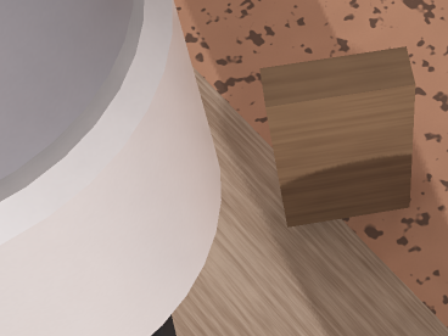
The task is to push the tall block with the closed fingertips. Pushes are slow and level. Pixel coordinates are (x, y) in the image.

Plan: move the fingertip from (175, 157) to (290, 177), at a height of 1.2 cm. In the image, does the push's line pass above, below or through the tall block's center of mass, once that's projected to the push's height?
Through it

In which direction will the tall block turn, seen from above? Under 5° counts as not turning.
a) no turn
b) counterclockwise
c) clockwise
a
